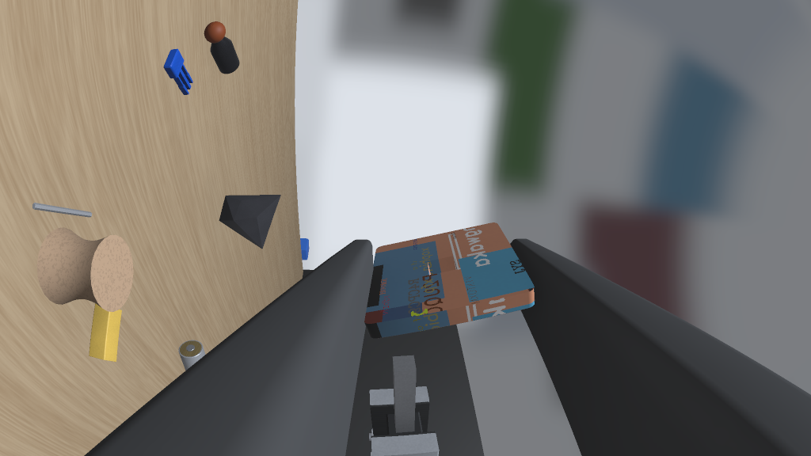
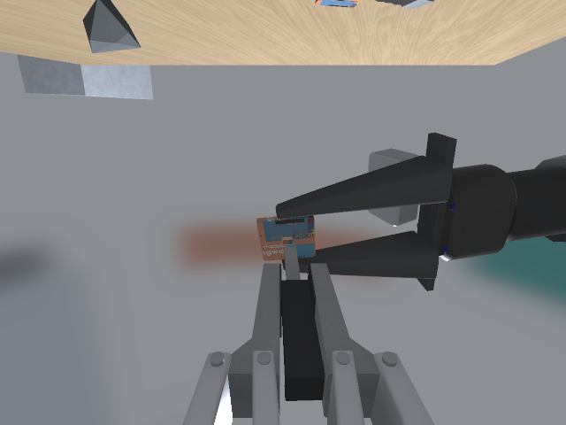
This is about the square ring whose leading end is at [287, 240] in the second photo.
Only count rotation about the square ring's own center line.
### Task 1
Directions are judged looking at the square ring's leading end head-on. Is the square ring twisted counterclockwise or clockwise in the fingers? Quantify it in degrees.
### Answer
0°
